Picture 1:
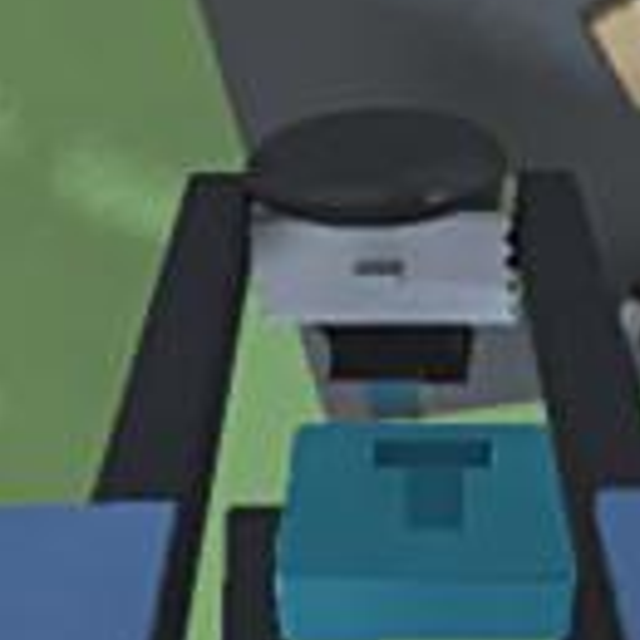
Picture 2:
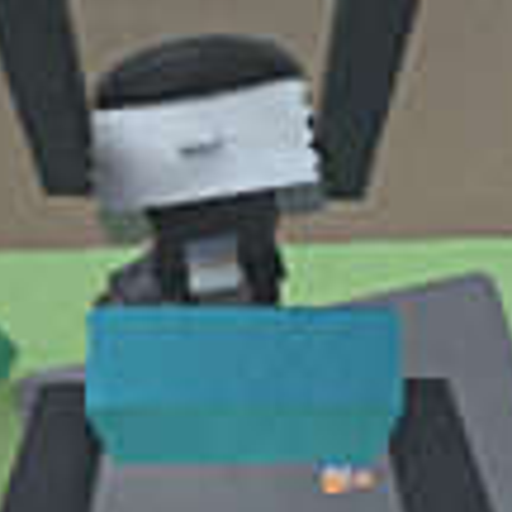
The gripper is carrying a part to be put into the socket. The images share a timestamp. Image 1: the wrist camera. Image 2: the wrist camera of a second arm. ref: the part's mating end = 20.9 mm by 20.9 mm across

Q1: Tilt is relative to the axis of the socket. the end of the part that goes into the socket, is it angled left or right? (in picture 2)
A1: right
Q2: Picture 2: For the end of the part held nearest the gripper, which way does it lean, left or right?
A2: left
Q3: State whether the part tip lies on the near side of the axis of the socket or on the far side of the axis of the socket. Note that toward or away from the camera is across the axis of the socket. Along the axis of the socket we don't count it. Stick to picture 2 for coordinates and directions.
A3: far side
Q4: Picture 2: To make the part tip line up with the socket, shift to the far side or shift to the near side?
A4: near side
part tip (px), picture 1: (405, 382)
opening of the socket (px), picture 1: (434, 483)
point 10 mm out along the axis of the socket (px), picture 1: (435, 441)
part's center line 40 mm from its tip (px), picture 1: (378, 190)
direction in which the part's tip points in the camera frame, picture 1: [0.08, 0.82, 0.57]
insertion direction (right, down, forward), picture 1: [-0.03, 0.84, 0.55]
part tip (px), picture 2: (224, 306)
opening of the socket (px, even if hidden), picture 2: (253, 351)
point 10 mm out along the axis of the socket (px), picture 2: (252, 298)
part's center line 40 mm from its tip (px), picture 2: (200, 112)
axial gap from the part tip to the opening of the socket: 13.2 mm
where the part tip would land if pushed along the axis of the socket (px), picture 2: (225, 374)
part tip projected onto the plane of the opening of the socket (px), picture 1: (405, 437)
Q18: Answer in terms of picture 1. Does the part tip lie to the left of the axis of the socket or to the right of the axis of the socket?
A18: left
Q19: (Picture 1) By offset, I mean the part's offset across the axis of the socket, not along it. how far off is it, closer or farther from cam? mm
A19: farther, 12.1 mm
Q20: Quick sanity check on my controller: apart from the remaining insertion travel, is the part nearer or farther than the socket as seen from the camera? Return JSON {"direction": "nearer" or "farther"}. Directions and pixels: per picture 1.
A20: {"direction": "farther"}
